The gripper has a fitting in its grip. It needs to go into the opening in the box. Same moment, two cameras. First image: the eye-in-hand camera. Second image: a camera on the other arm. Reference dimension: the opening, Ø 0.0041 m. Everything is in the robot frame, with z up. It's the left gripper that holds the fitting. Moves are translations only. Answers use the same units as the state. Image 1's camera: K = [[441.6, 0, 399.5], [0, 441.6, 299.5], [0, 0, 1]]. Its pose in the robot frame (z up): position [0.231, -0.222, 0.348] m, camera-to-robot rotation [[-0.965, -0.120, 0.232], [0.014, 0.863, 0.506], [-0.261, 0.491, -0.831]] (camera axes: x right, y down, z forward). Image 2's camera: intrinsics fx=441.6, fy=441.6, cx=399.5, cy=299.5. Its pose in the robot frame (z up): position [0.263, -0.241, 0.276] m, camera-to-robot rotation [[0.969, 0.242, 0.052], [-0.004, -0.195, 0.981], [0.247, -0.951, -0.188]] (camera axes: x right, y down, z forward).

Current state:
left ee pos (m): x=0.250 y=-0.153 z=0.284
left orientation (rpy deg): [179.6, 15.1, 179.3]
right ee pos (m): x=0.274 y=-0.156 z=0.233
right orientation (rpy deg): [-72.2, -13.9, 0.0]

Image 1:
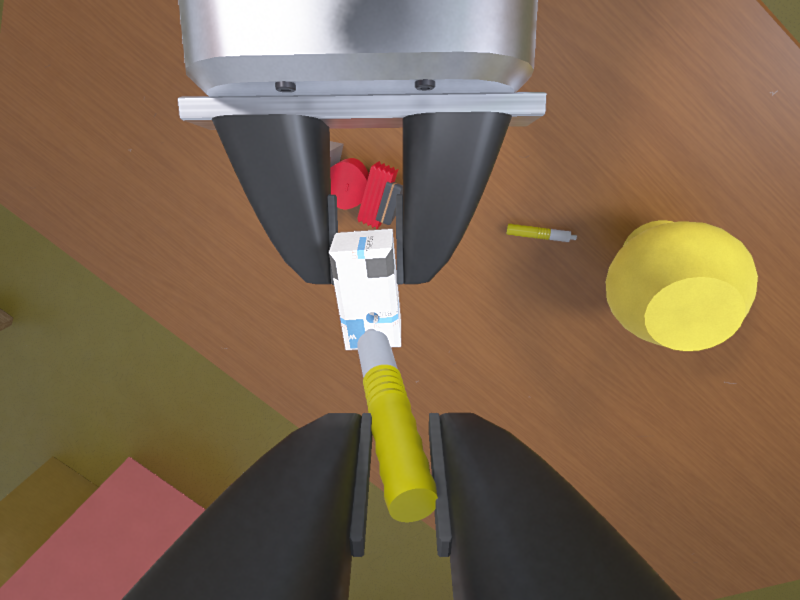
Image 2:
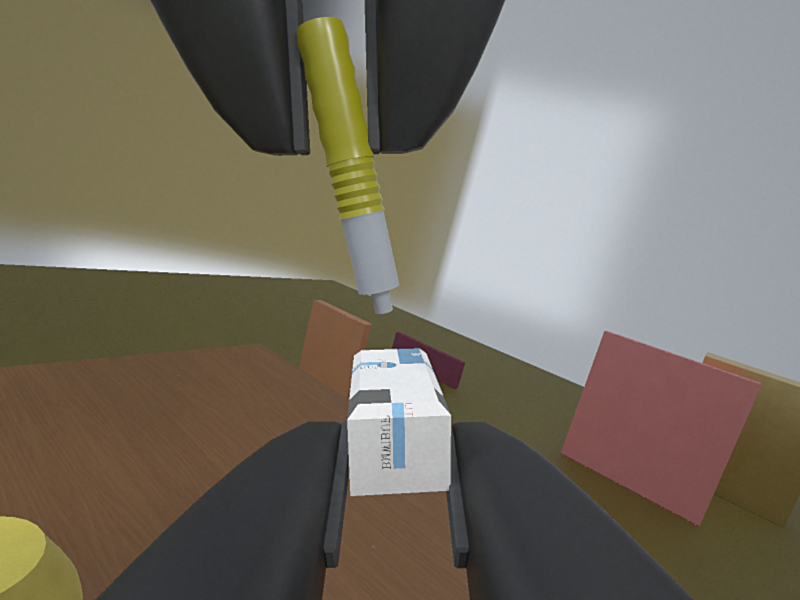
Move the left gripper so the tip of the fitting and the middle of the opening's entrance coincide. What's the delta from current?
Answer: x=0.003 y=0.003 z=-0.012
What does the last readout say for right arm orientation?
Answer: [-72.2, -13.9, 0.0]
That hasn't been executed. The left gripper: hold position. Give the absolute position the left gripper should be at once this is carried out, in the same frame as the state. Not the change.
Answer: x=0.250 y=-0.153 z=0.284
